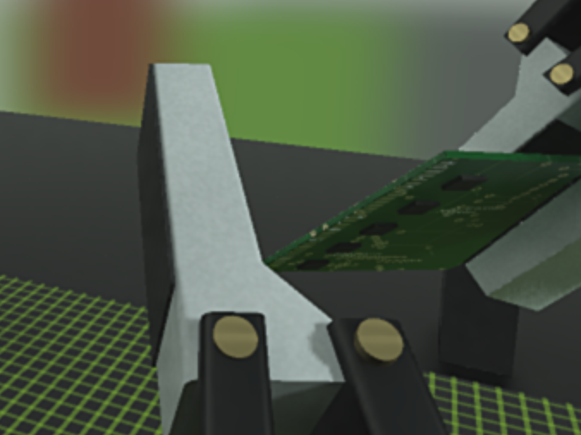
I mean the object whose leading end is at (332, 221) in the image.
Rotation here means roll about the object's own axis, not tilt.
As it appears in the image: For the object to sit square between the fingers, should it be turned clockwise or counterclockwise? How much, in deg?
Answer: counterclockwise, 19 deg
